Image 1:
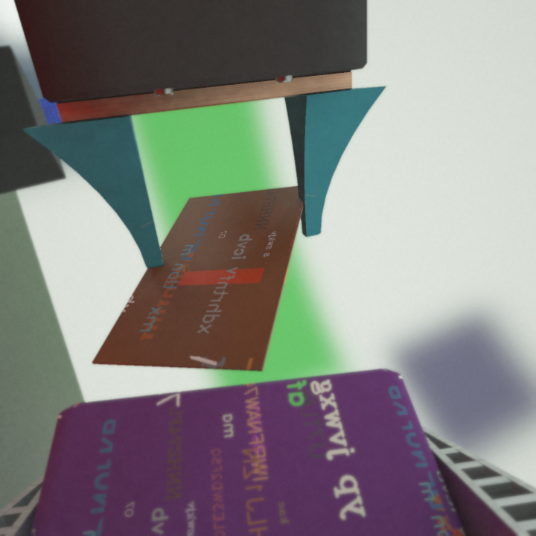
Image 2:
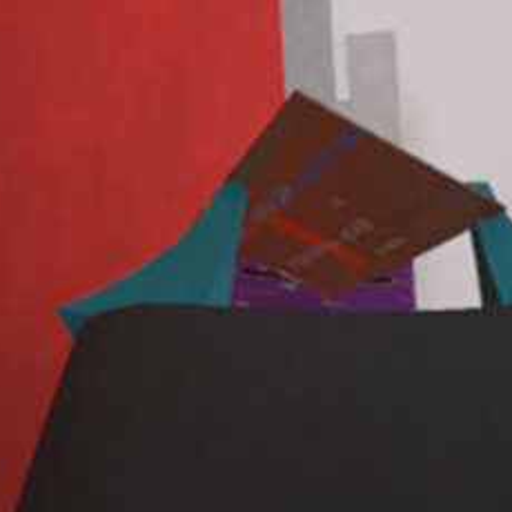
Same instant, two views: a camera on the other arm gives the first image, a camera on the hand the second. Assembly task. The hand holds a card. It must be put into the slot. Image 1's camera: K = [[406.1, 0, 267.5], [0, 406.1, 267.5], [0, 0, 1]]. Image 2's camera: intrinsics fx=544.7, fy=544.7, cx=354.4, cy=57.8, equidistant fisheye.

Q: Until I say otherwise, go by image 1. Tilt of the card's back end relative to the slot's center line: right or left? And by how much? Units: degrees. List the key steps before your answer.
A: Tip at [170, 367]
50 mm back along its center line: [221, 248]
If it were straight, that would be at [175, 245]
The difference has a component of 46.5 px right
At about 2.8 px/mm, that's 46.5 / 2.8 = 16.6 mm
Its back end leans asin(16.6 / 50) = 19° that way, so its tip points left
=> right, 19°
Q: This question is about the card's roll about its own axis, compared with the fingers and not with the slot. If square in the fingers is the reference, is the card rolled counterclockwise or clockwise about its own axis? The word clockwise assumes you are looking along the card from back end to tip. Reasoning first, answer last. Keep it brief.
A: Across its tip, its midline runs from [95, 363] to [257, 370]
Square in the fingers, that would run from [85, 350] to [260, 384]
So it's rolled about 16° clockwise
=> clockwise
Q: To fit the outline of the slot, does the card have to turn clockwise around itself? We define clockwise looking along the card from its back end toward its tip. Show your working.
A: Across its tip, its midline runs from [95, 363] to [257, 370]
Matched to the slot, that would run from [85, 350] to [260, 385]
So it's rolled about 16° clockwise
=> no
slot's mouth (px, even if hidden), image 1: [247, 417]
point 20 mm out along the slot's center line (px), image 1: [240, 351]
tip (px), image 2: [261, 264]
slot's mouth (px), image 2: [316, 277]
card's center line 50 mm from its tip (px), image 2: [330, 214]
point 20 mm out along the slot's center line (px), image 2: [322, 260]
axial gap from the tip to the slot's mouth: 16.1 mm
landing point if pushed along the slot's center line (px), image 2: [260, 277]
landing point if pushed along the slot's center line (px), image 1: [168, 423]
